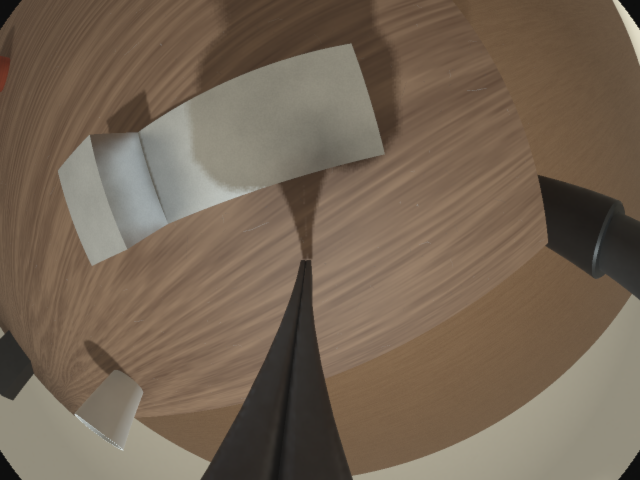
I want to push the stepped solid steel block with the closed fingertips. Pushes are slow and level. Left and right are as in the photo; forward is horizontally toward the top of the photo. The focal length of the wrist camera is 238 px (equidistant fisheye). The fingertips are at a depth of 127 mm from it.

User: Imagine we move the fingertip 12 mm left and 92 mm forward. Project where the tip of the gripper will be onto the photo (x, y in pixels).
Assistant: [277, 88]

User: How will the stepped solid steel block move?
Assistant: It slides, and turns counterclockwise by about 30° (seen from above).
